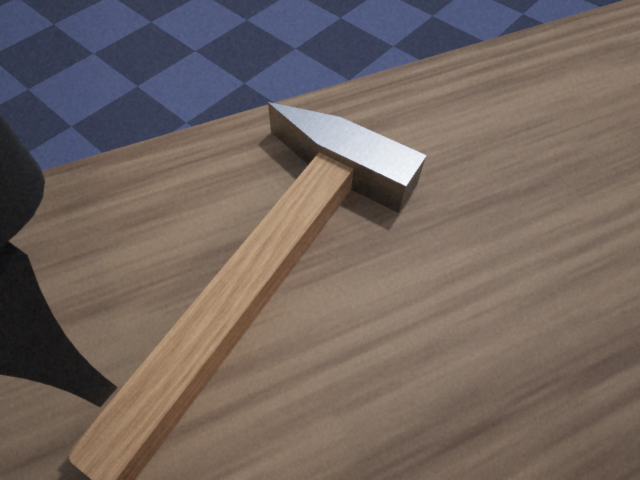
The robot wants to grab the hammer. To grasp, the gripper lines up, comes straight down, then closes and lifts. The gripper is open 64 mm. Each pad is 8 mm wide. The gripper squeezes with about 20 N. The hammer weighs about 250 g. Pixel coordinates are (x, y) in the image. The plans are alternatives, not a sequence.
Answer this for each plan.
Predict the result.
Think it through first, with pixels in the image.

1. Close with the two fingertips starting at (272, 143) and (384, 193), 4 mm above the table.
Way in: a finger hits the hammer at (390, 178).
Answer: A finger hits the hammer on the way in.

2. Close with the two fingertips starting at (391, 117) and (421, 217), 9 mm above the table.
Way in: clear.
The fingers overlap it by 12 mm from their tips.
They meet a corner or a slope.
That's too steep for friction to hold.
Answer: It slips out as the fingers close.
